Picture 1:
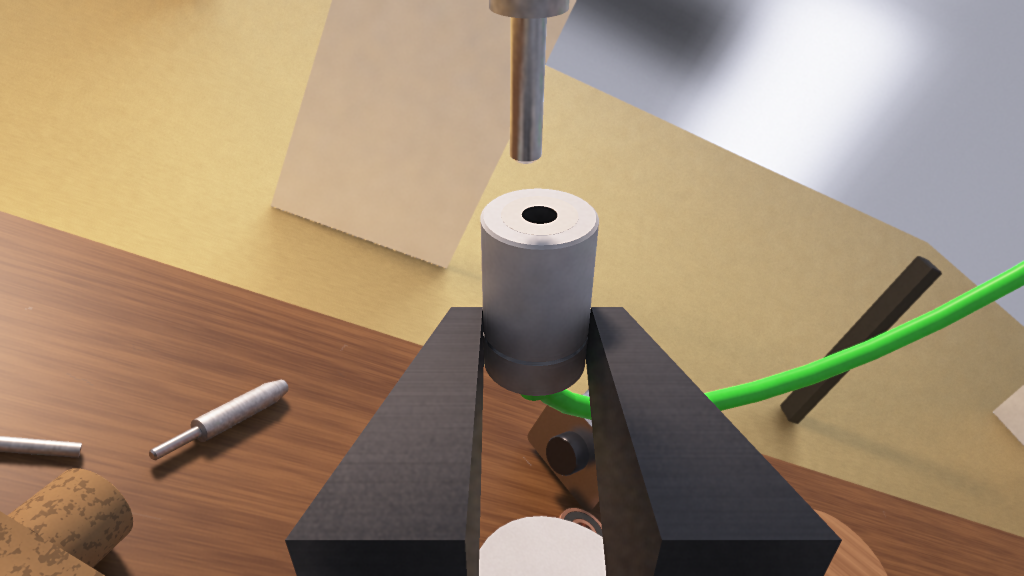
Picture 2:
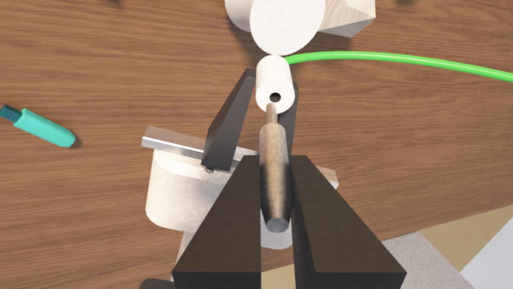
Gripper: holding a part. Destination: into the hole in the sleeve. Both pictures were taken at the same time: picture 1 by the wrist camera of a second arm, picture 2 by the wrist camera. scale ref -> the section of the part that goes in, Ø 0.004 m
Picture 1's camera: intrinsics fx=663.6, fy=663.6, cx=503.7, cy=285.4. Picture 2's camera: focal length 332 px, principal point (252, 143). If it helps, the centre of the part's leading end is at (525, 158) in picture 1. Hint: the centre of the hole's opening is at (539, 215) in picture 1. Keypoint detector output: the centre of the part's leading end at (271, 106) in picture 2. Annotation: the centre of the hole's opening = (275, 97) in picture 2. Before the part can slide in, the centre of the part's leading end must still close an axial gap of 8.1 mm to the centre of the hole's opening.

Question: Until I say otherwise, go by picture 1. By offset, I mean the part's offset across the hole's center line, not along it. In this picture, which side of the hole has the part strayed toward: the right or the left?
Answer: It has strayed toward the left.
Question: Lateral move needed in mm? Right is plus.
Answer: 2.0 mm
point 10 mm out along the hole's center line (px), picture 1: (542, 144)
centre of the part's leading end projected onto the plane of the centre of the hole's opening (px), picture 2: (270, 96)
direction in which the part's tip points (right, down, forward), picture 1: [0.00, 0.80, 0.60]
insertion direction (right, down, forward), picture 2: [0.01, -0.58, 0.81]
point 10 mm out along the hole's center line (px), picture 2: (276, 110)
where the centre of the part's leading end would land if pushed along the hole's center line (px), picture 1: (524, 215)
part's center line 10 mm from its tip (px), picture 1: (527, 79)
